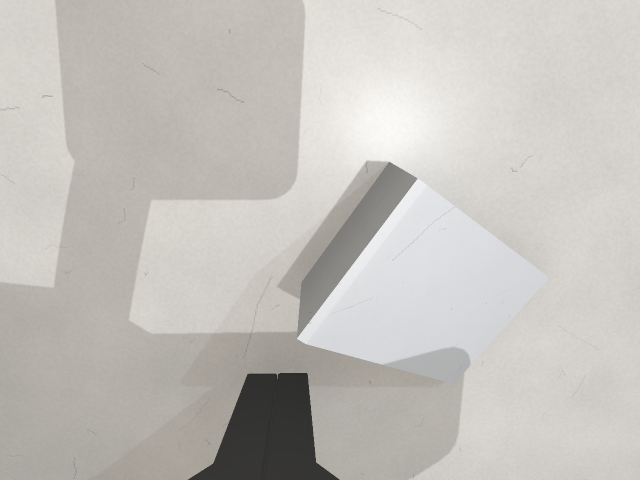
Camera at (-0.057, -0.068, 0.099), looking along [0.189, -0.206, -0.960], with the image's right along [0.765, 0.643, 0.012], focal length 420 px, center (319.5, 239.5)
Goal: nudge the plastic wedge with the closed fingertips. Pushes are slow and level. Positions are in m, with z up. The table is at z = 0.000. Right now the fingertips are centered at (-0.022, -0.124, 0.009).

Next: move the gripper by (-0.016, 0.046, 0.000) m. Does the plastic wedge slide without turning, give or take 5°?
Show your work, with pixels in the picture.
The push goes from (278, 390) to (352, 214).
In the picture, it goes mostly up.
The center of mass is at (410, 278).
The push's line passes left of the center of mass.
Pushing up, left of the center of mass, turns it clockwise.
Answer: No.

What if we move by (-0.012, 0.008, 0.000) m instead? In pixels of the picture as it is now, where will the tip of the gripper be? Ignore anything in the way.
(259, 341)
